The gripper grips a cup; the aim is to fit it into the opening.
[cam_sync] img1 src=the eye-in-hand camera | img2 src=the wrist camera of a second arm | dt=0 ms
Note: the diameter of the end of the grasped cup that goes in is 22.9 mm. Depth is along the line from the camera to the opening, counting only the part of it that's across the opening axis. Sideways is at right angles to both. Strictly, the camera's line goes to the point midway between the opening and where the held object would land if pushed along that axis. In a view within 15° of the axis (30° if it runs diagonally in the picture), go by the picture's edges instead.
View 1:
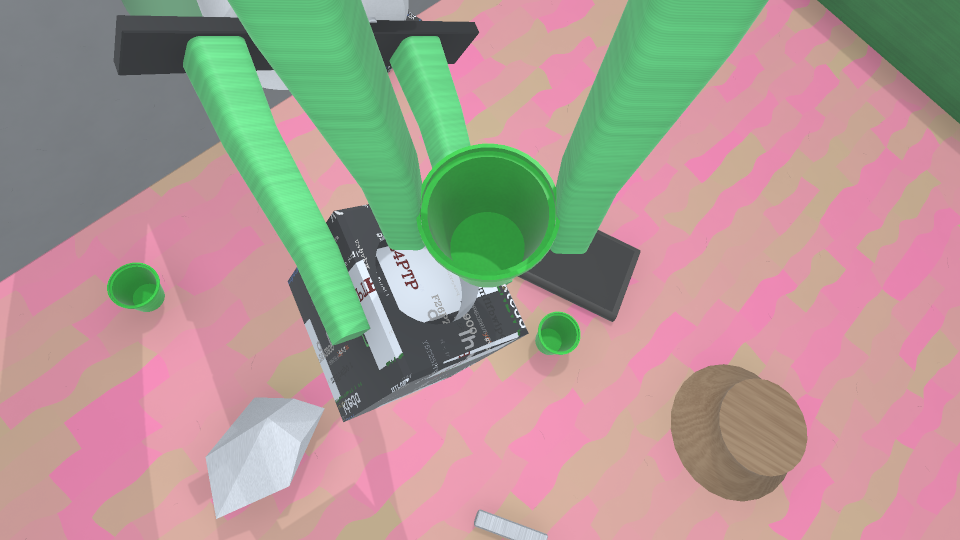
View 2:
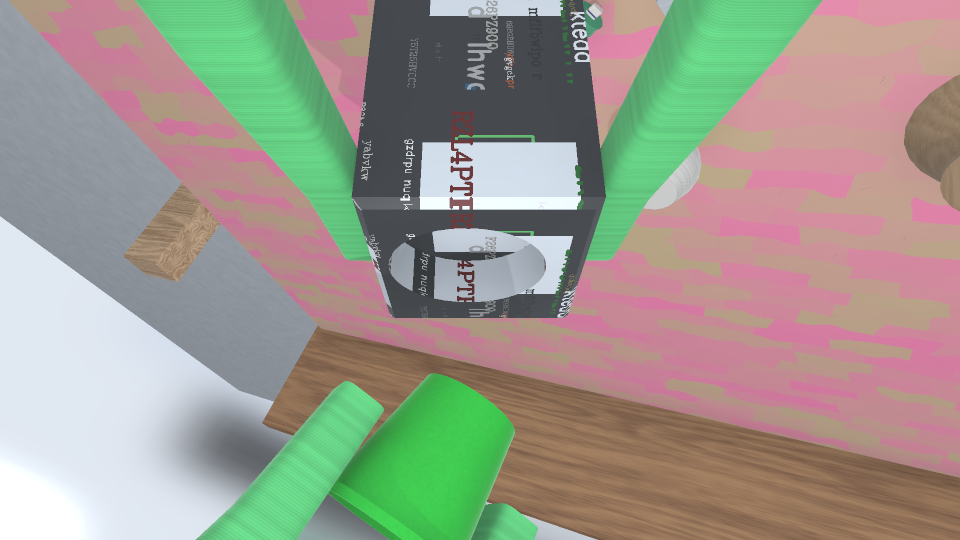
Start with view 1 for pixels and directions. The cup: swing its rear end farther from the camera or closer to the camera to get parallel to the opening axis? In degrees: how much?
Farther, 29°
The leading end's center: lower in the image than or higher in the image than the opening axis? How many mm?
Lower, 6.4 mm
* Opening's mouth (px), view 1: (429, 270)
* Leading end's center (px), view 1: (487, 248)
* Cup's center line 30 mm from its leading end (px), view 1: (488, 210)
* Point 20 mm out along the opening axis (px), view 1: (458, 243)
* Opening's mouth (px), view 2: (467, 269)
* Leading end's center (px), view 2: (470, 405)
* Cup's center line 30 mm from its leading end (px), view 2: (389, 530)
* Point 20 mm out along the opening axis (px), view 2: (466, 350)
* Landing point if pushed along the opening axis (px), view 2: (470, 282)
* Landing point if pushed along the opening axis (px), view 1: (439, 287)
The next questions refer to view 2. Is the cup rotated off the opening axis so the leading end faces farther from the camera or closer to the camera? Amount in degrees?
Farther, 3°
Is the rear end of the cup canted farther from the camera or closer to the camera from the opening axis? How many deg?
Closer, 3°
